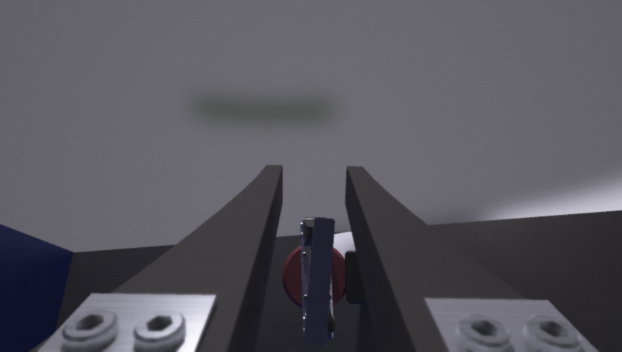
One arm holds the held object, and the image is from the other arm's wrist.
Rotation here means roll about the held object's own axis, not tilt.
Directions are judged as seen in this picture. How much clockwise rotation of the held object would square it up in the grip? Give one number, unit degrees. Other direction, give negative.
-7
